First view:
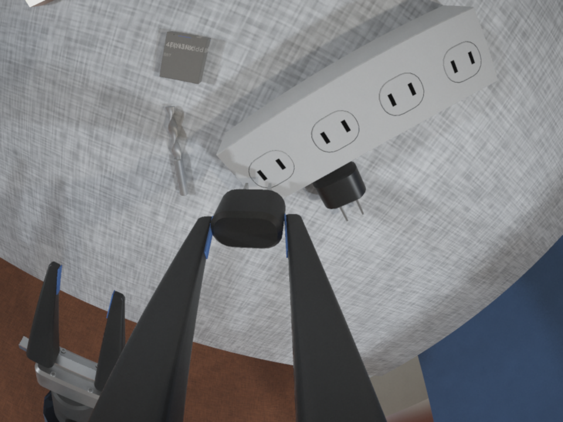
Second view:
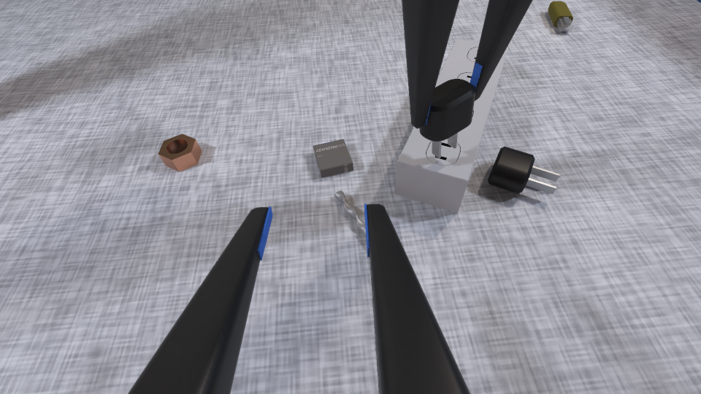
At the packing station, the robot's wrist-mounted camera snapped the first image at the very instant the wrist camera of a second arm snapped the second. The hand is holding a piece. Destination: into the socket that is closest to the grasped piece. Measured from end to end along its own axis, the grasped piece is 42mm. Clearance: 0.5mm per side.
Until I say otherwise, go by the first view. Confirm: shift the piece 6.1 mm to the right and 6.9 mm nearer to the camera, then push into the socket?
No. Swing the piece's tail end 5.1 degrees to the right and 5.1 degrees further from the camera, pivoting on its tip. Turn it 33.2 degrees anticlockwise, as seen from its tail end. Then make that move, and push it straight in.
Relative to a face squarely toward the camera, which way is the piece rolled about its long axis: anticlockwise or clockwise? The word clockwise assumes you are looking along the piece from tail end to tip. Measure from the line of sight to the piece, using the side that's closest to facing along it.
Anticlockwise
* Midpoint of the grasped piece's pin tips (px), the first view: (258, 187)
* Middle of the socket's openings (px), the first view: (271, 169)
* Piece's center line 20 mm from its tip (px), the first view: (253, 206)
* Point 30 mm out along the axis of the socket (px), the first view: (269, 200)
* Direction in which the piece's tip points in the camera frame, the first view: [0.09, -0.52, 0.85]
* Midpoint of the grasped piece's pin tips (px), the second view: (444, 150)
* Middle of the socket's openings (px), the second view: (443, 151)
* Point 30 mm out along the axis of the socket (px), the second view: (451, 114)
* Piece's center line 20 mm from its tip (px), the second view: (445, 125)
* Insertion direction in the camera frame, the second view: [0.04, 0.62, 0.79]
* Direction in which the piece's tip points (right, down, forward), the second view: [0.16, 0.64, 0.75]
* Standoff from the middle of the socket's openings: 8.9 mm
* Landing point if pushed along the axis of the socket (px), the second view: (441, 160)
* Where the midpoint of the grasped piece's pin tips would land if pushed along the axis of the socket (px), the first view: (259, 179)
